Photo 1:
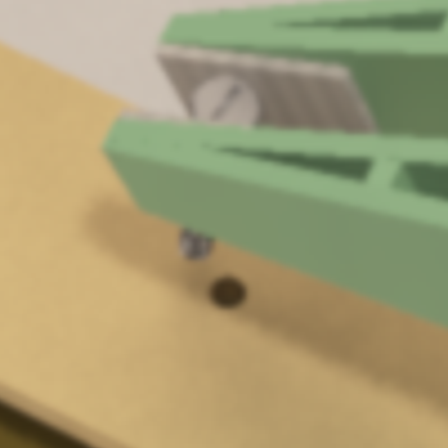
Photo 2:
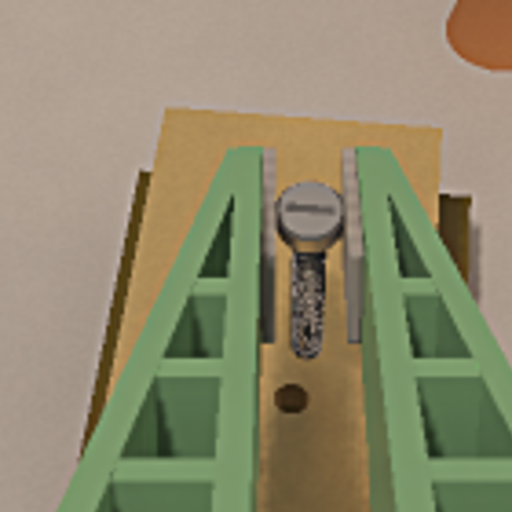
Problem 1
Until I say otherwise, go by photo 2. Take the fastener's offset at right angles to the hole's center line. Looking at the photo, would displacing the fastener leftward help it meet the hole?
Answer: Yes

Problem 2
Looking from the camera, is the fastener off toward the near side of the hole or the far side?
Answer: Far side

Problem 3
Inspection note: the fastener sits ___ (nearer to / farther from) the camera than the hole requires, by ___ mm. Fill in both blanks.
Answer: Farther from, 3.7 mm

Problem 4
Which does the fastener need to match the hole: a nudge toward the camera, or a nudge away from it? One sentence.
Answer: It needs a nudge toward the camera.

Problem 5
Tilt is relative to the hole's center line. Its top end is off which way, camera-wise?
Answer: Toward the camera.

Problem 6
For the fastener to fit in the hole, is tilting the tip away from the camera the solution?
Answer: No

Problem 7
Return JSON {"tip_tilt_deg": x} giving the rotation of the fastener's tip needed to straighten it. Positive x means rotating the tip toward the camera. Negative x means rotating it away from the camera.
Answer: {"tip_tilt_deg": 9}
